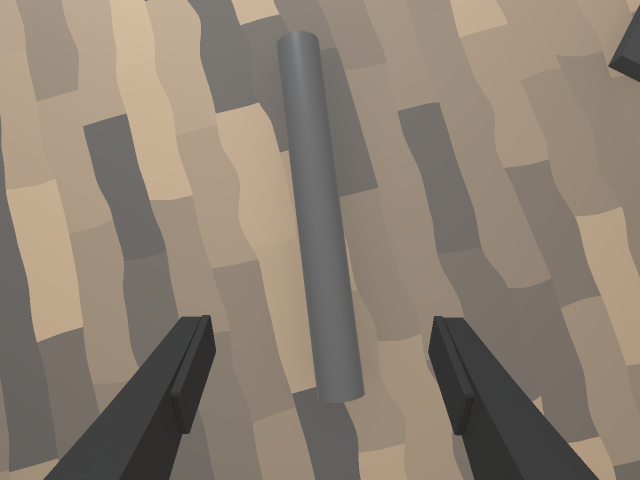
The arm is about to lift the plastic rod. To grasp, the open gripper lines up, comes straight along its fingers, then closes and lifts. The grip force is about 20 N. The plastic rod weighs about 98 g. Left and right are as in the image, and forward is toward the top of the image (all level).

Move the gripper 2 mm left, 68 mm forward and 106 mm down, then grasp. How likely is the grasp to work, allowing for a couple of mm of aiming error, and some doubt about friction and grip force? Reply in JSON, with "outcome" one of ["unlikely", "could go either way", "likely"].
{"outcome": "could go either way"}
